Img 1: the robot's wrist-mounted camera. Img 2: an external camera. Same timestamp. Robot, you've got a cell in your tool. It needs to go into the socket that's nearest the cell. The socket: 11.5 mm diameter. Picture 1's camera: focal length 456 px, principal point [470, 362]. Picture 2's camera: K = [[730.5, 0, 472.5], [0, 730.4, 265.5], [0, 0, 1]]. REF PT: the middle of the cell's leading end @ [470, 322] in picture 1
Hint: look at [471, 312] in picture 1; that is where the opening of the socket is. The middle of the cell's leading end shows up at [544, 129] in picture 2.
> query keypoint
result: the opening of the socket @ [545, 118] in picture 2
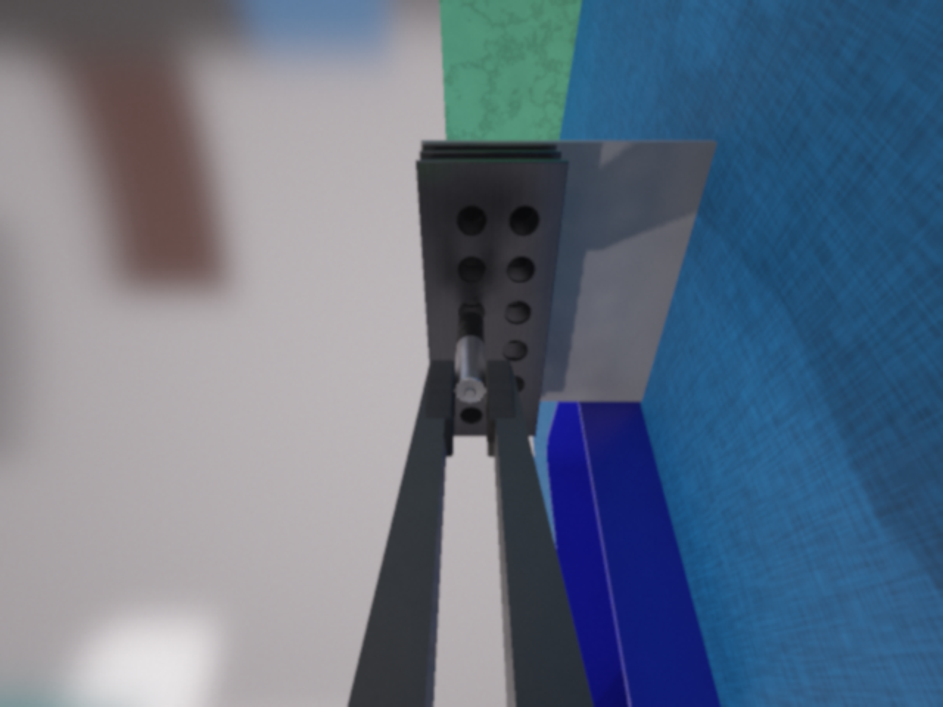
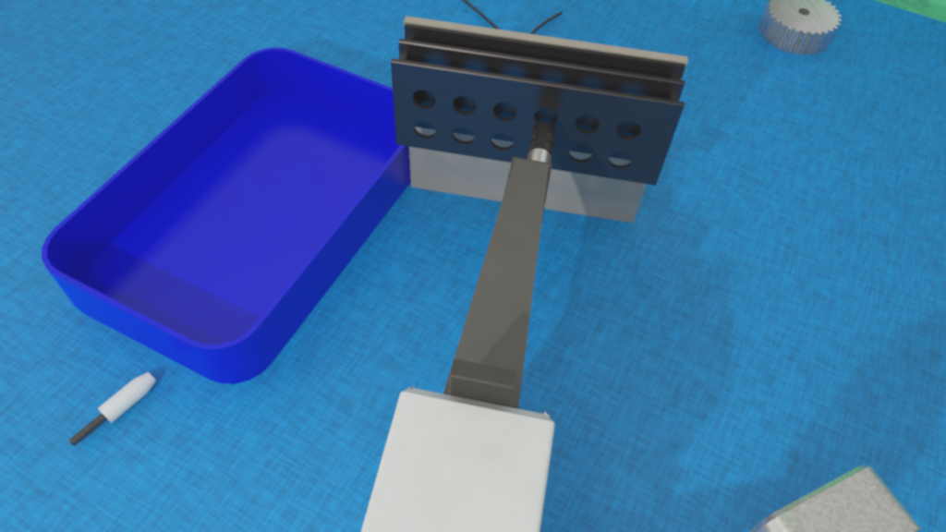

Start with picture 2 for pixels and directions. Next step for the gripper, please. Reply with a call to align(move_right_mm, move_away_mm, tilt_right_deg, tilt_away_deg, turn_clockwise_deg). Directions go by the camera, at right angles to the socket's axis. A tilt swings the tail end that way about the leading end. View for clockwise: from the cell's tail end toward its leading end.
align(-0.2, 0.3, 0, 0, 0)
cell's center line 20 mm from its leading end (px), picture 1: [470, 349]
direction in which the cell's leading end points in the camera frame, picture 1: [0.01, -0.59, 0.81]
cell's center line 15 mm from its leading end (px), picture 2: [540, 151]
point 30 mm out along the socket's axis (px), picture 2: [537, 163]
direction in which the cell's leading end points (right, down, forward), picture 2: [0.18, -0.79, 0.59]
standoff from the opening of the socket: 8.0 mm
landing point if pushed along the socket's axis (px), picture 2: [546, 117]
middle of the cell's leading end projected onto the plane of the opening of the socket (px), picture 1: [470, 312]
